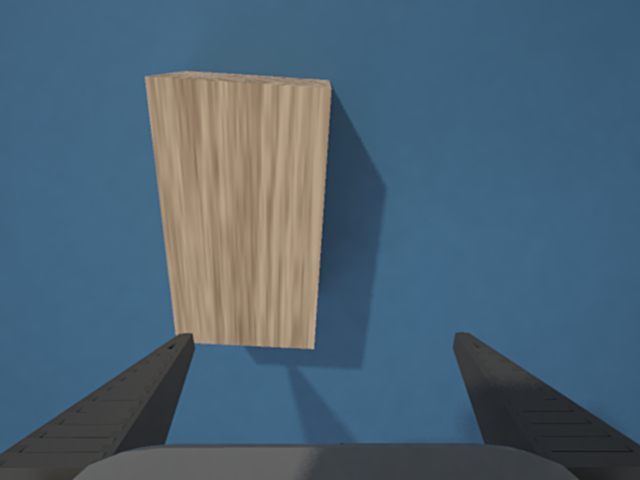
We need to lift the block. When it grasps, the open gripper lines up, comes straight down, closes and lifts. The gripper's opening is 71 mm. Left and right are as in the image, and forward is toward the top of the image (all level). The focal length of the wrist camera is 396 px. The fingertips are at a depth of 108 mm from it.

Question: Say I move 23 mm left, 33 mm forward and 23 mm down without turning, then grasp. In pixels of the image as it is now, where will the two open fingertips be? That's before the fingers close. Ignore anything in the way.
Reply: (124, 198) and (367, 197)

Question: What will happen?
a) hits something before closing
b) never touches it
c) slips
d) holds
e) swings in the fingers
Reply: d

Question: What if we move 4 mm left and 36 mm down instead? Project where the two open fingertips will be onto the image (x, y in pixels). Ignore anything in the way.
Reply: (213, 273) and (412, 273)

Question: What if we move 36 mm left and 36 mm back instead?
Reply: (95, 432) and (321, 432)

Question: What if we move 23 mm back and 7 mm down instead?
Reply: (210, 383) and (436, 382)

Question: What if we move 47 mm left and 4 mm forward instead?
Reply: (18, 328) and (281, 327)

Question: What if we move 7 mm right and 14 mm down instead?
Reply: (230, 310) and (463, 310)

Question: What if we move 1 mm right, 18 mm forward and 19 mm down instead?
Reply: (206, 250) and (446, 249)
